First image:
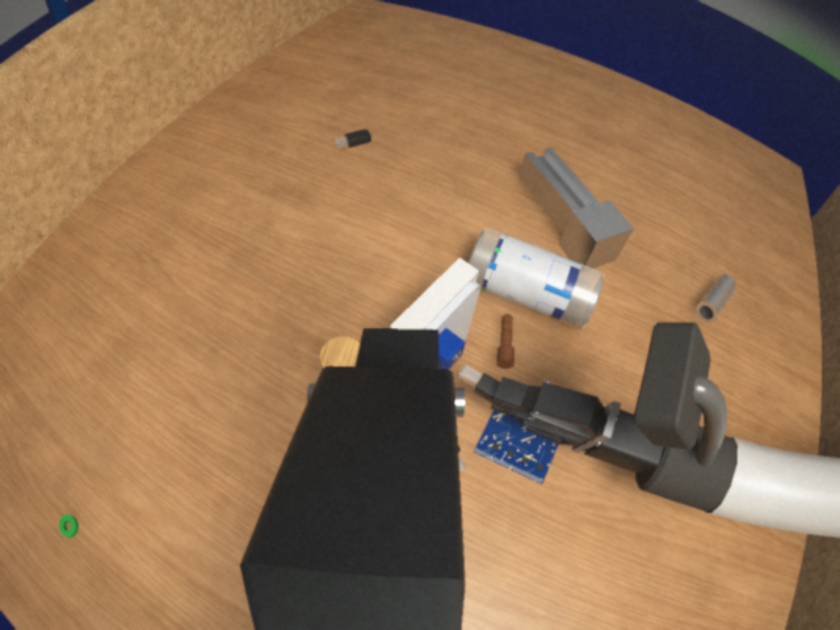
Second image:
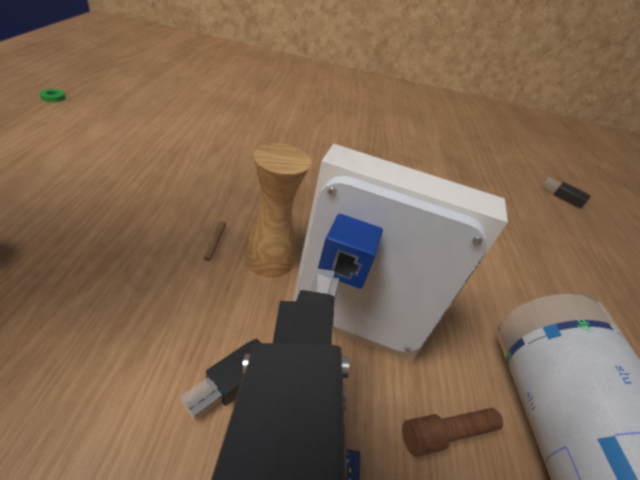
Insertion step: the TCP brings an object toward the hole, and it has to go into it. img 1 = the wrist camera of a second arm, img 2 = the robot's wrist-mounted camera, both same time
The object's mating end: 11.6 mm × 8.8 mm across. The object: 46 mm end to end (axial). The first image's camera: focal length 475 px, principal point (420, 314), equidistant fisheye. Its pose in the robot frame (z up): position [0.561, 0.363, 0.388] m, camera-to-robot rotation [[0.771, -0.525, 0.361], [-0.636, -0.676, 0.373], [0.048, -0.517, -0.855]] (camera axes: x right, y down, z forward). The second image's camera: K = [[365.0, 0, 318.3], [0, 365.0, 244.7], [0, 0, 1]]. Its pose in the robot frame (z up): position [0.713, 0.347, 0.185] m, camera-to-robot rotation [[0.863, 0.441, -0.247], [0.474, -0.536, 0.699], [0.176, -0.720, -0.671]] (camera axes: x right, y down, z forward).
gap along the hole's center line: 0.0097 m
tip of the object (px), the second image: (325, 280)
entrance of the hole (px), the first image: (455, 358)
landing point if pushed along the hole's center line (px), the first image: (451, 363)

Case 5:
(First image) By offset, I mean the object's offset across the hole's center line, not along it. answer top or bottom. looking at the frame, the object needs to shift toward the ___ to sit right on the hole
top

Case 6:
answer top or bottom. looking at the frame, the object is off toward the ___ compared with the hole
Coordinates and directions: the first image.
bottom
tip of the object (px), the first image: (461, 371)
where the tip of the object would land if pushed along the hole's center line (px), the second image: (332, 264)
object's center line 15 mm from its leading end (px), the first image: (479, 382)
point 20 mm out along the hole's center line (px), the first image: (477, 374)

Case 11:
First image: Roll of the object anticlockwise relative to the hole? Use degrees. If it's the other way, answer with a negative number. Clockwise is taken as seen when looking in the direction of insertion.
11
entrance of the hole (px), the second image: (344, 264)
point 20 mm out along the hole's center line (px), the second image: (330, 299)
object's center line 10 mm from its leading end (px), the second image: (320, 298)

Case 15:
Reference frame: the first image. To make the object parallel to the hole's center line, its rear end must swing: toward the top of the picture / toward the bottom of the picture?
down

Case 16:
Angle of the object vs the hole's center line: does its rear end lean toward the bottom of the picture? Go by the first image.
no
